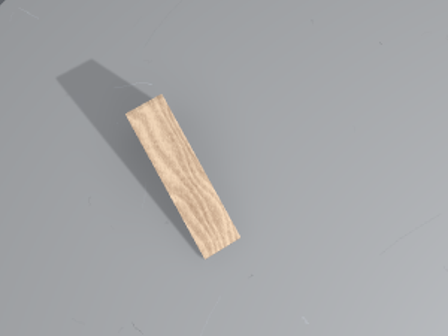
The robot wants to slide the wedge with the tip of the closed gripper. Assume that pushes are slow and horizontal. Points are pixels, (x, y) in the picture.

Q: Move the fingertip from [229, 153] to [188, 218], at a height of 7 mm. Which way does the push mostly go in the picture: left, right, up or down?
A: down

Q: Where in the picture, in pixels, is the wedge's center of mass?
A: [173, 159]

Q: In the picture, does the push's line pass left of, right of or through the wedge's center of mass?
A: Right of it

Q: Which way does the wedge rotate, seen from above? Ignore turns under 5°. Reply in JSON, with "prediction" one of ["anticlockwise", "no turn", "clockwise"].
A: {"prediction": "clockwise"}
